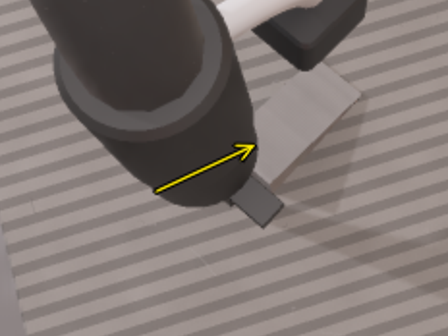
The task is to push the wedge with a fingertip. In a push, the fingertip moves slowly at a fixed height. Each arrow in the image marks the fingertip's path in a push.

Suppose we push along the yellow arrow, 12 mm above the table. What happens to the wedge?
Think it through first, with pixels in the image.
The push goes from (156, 191) to (252, 146).
In the image, it goes mostly right.
The center of mass is at (282, 133).
The push's line passes through the center of mass.
Pushing right, through the center of mass, slides it with almost no turn.
Answer: It slides along with almost no turn.
